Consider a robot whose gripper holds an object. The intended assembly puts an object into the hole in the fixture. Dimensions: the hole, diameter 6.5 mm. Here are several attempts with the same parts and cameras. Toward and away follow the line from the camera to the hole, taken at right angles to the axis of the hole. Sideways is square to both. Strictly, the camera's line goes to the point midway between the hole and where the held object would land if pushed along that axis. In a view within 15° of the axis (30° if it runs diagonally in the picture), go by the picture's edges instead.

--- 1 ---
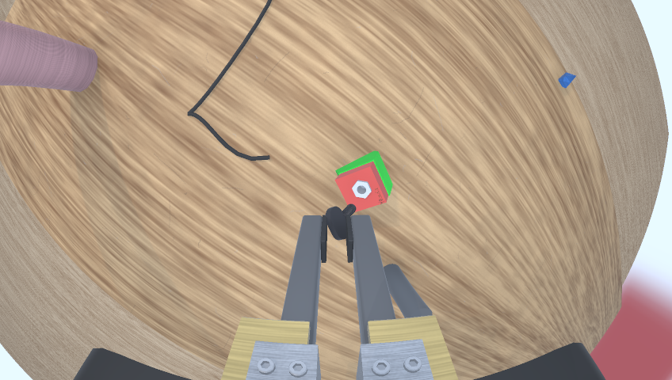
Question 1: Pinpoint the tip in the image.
(351, 207)

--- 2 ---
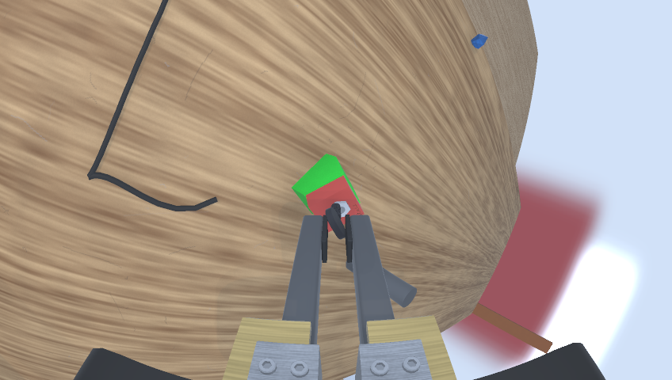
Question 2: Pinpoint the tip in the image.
(335, 207)

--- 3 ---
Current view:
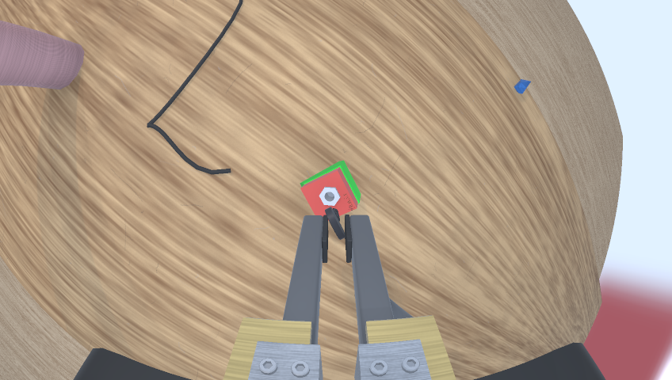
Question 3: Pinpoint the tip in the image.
(333, 212)

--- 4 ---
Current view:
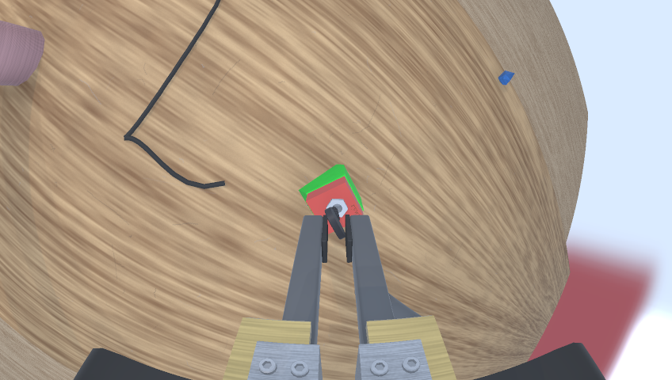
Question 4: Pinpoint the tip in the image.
(333, 211)

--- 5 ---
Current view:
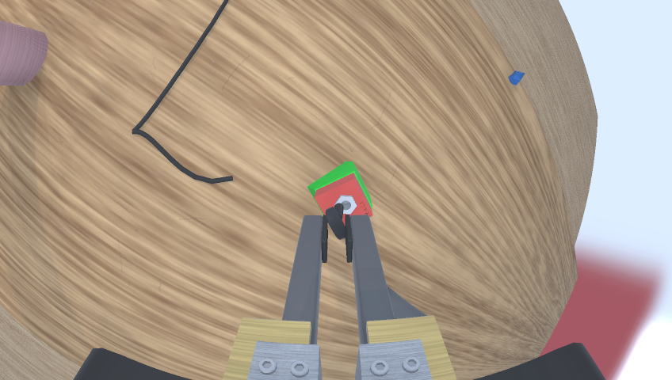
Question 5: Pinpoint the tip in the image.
(339, 207)

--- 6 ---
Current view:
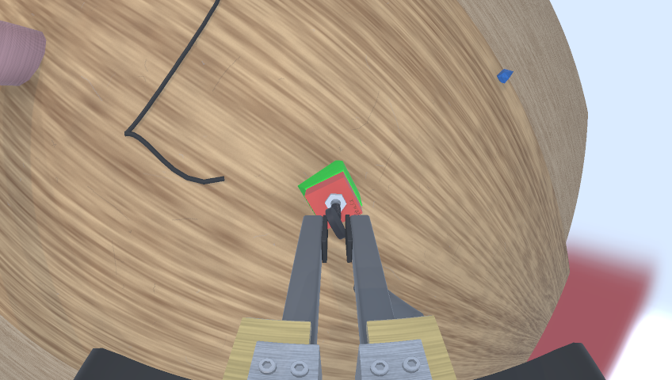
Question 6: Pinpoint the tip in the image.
(335, 207)

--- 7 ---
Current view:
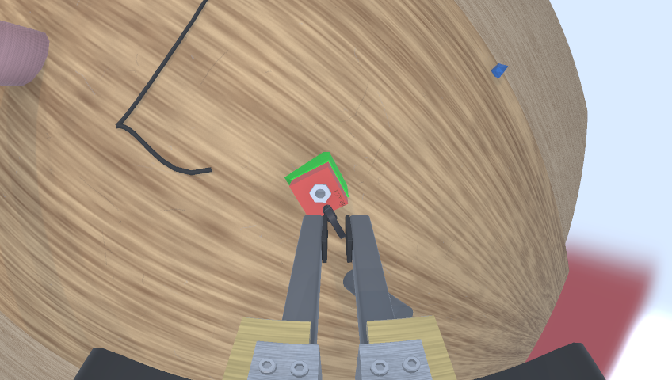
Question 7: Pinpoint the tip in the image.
(326, 208)

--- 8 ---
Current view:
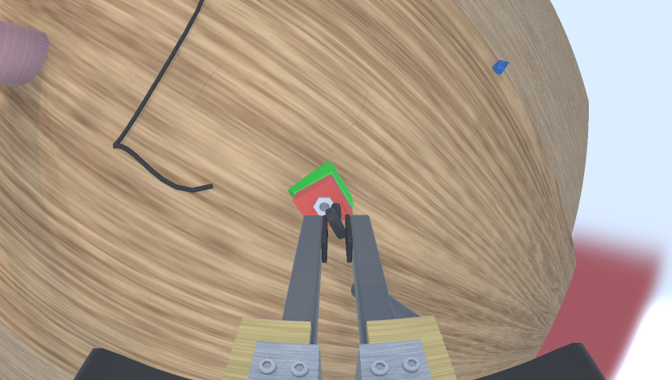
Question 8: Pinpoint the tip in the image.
(335, 207)
